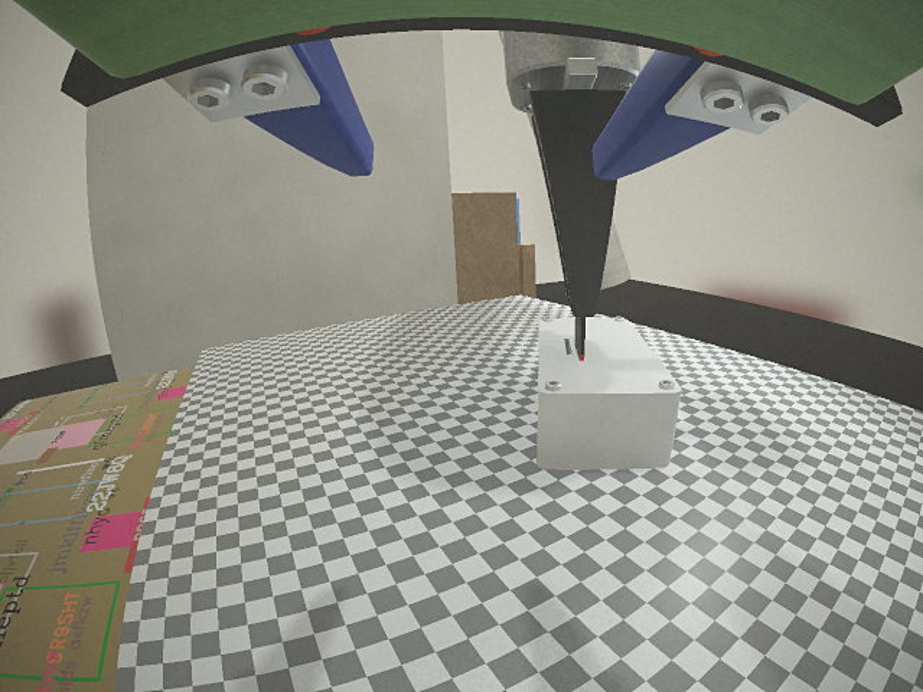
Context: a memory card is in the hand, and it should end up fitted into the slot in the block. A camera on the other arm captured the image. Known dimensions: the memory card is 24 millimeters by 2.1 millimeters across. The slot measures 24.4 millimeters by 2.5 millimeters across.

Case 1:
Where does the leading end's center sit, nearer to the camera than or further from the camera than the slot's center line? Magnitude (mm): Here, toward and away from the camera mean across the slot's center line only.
Can't tell exactly from this view: somewhere between 18 mm nearer and 8 mm nearer. I'd look again from closer, or from another side.

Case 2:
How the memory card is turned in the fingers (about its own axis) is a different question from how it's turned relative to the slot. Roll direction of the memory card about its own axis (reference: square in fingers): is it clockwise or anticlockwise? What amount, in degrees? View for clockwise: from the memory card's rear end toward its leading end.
1° anticlockwise
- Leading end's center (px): (579, 352)
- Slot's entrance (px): (567, 346)
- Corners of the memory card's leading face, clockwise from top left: (574, 344), (578, 344), (584, 361), (579, 361)
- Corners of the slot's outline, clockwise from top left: (563, 339), (568, 339), (572, 354), (566, 354)
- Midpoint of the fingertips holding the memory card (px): (580, 308)
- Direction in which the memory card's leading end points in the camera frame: [0.05, 0.96, 0.28]
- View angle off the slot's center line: 73°
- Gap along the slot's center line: 1 mm
